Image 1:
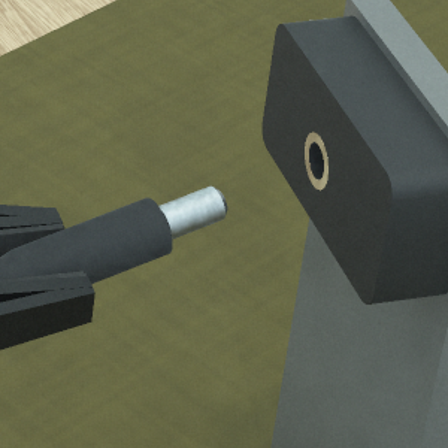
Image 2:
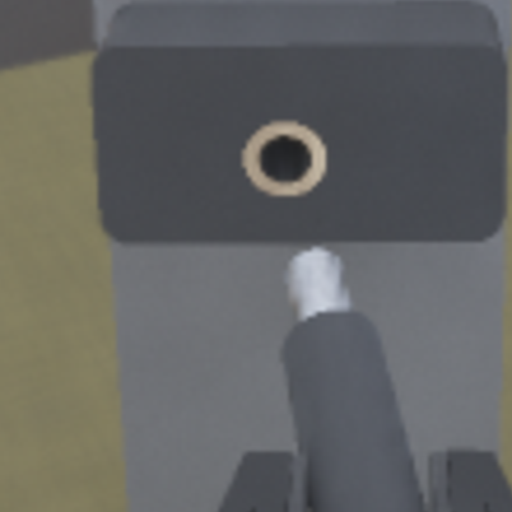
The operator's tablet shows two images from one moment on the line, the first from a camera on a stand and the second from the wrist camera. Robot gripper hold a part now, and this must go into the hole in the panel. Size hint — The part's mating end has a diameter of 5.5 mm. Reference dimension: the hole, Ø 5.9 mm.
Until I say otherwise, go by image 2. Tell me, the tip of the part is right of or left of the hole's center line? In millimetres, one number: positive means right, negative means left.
3.8
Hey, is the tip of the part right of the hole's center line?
Yes
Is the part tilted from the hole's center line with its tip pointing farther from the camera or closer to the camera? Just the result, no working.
Closer
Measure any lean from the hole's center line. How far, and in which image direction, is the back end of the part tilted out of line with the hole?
11.3° to the right
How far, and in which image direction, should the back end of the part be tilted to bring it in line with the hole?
11.3° to the left
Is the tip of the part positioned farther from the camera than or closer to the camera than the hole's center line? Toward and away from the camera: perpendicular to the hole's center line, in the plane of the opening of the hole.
Farther
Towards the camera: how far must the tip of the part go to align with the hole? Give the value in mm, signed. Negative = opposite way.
2.3
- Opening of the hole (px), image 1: [316, 161]
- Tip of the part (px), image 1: [221, 201]
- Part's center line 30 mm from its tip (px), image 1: [45, 269]
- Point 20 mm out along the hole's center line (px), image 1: [193, 176]
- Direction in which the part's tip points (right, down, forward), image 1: [0.92, -0.33, 0.22]
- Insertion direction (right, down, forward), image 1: [0.98, -0.11, 0.16]
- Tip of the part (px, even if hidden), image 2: [313, 266]
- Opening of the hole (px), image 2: [285, 159]
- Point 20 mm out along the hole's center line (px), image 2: [273, 262]
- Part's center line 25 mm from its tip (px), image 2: [358, 472]
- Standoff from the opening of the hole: 16.6 mm
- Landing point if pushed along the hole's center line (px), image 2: [318, 180]
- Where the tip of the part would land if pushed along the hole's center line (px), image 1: [323, 188]
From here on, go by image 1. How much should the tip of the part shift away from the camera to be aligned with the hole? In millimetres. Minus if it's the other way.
1.1
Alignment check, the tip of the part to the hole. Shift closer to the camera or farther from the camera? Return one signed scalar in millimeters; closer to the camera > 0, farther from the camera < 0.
-1.1
